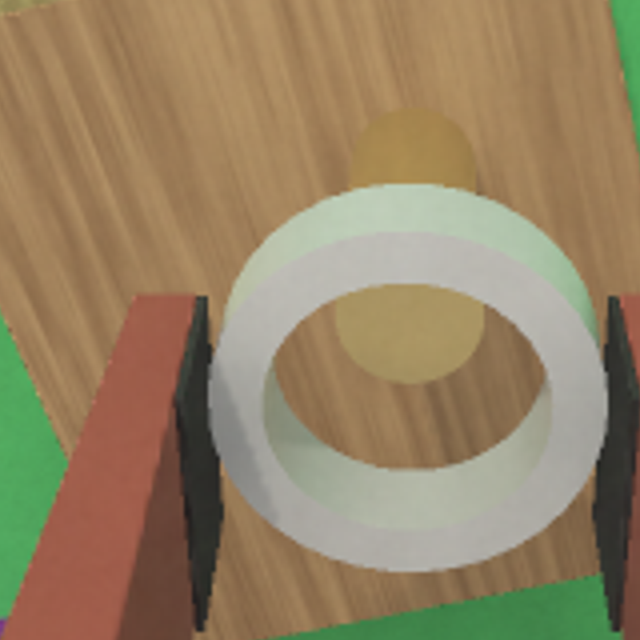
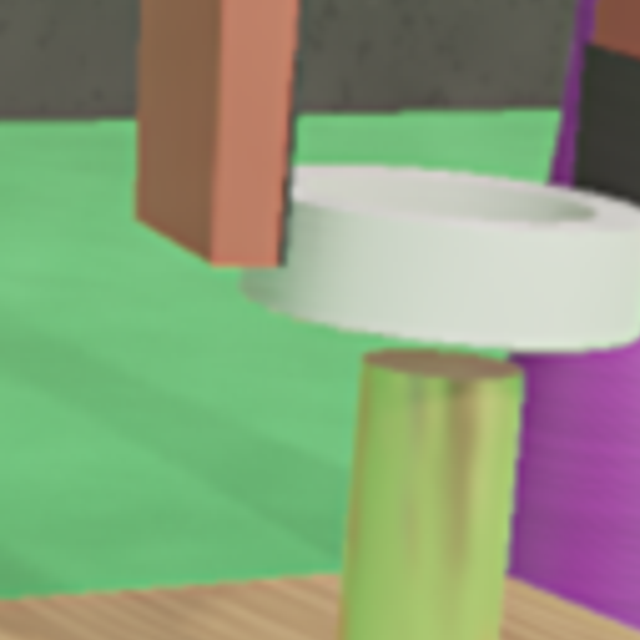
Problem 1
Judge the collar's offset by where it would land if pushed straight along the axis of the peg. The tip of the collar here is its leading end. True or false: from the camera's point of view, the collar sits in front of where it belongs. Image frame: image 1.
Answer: False
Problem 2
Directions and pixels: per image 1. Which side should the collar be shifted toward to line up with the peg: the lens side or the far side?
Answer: the lens side
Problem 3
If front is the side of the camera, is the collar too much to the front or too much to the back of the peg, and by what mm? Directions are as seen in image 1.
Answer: Too much to the back, 1.5 mm.
